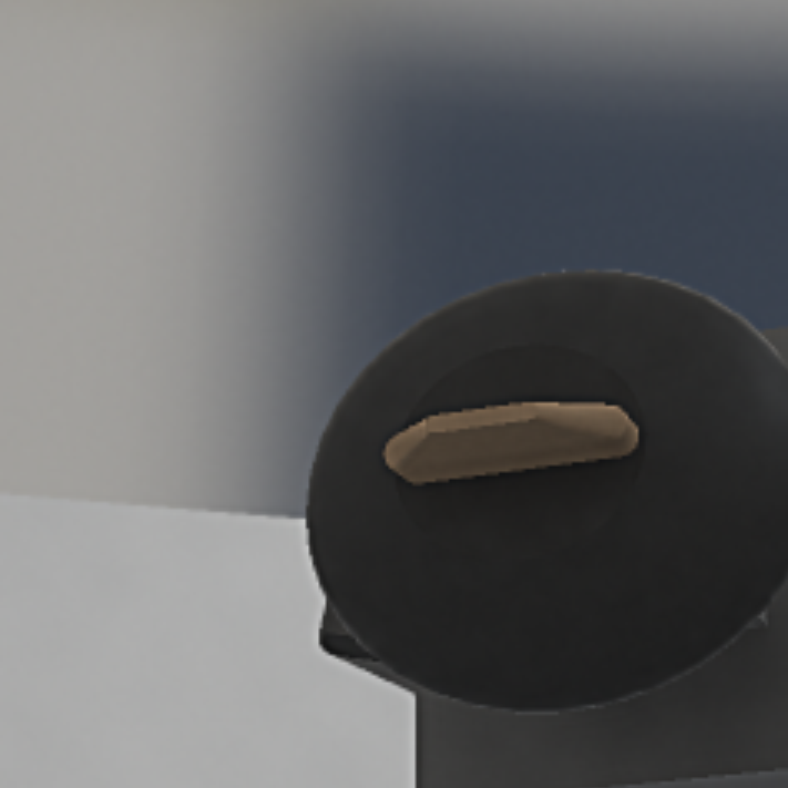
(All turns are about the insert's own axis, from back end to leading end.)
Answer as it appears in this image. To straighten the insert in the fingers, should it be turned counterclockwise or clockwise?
Clockwise

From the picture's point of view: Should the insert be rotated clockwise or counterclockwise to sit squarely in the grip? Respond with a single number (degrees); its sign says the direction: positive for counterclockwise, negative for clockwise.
-14
